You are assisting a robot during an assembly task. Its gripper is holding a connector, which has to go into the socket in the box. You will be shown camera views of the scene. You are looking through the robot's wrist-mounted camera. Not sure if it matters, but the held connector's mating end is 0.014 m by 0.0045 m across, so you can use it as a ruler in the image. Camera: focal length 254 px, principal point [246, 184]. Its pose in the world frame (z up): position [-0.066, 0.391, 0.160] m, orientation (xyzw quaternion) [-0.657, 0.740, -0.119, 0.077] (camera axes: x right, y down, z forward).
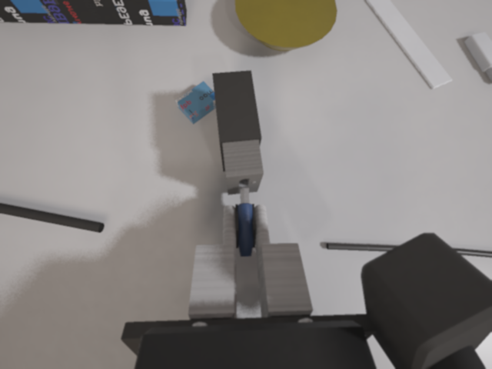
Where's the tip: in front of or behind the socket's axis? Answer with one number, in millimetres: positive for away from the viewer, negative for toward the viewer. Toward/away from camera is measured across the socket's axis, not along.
8.2
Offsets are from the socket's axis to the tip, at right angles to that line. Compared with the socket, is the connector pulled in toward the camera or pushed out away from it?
Pushed out
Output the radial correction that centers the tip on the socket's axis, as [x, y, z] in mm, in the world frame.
[0.0, 0.2, 8.2]
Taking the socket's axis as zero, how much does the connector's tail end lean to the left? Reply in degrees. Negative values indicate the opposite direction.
6
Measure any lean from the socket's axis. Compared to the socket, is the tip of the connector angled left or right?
Right.
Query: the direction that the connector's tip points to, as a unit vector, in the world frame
[0.99, -0.10, 0.00]
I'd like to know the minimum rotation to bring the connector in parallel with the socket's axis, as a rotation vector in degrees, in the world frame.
[0, 0, 6]
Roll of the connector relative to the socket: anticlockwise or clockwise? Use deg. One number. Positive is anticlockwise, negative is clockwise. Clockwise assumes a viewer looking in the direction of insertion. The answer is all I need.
0
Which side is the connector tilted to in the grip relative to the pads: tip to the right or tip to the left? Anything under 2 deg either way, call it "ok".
ok
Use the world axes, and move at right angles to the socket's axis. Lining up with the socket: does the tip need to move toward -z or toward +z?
+z
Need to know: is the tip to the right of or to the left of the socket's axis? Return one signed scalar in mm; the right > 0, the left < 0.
-0.4
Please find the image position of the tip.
[244, 190]
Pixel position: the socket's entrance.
[243, 183]
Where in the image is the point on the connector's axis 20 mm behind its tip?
[245, 226]
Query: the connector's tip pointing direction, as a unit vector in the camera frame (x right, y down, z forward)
[-0.02, -0.96, 0.28]
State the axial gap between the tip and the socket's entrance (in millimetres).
2.1 mm
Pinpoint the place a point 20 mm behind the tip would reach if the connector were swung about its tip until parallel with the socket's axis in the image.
[248, 226]
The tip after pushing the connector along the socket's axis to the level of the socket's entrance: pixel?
[243, 187]
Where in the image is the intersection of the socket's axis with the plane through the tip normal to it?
[244, 186]
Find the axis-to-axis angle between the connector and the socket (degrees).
6 deg
